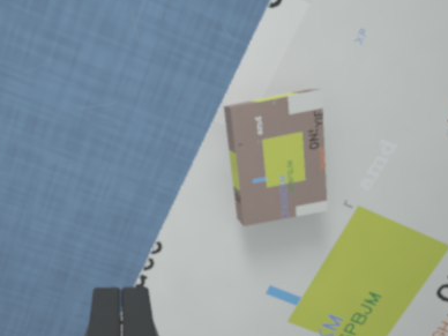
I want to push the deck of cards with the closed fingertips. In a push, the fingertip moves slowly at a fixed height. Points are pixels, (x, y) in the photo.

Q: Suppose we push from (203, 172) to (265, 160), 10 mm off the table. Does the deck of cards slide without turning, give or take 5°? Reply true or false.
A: true
